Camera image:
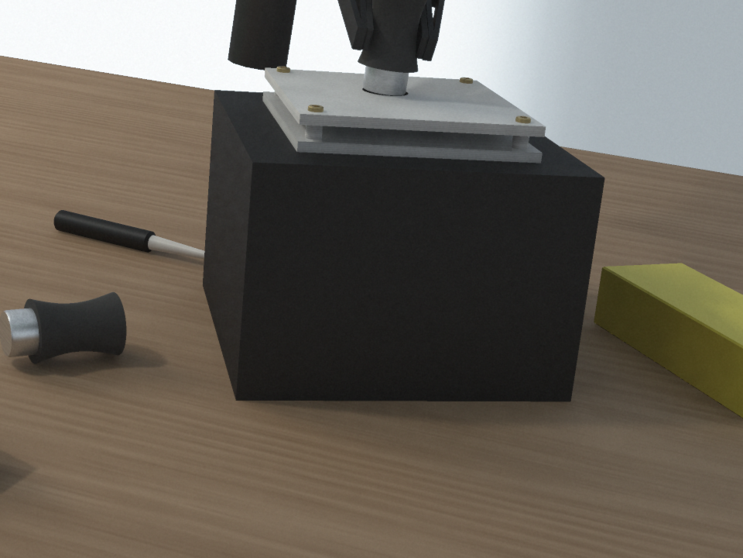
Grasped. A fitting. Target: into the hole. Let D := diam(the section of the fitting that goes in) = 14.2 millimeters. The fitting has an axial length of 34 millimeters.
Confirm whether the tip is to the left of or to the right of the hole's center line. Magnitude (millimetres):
Left, 0.5 mm
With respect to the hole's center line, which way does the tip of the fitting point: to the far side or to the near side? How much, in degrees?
0 deg
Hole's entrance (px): (385, 91)
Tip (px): (383, 90)
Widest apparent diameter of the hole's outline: 46 px
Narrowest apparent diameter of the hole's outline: 8 px
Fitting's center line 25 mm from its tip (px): (396, 13)
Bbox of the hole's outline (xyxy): [362, 86, 408, 96]
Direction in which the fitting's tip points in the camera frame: [-0.16, 0.94, 0.30]
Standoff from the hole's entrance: 0.5 mm
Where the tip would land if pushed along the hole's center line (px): (383, 92)
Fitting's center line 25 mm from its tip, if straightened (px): (391, 12)
